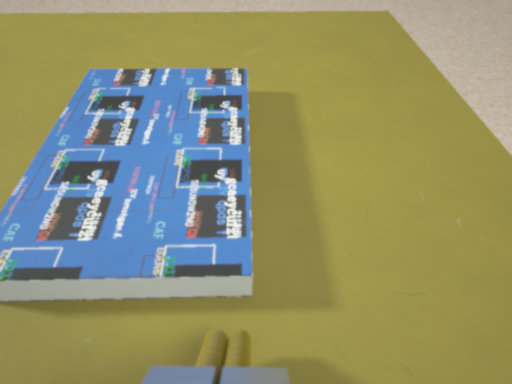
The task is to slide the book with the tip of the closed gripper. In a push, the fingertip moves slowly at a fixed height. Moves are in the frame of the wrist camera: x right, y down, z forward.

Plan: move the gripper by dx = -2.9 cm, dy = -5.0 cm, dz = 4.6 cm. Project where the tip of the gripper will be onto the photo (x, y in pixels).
(181, 220)

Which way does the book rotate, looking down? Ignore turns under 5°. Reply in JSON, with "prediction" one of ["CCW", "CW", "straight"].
{"prediction": "straight"}

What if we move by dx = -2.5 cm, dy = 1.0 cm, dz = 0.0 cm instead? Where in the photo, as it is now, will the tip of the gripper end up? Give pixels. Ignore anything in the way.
(166, 374)

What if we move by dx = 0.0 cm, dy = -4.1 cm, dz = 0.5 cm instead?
(229, 247)
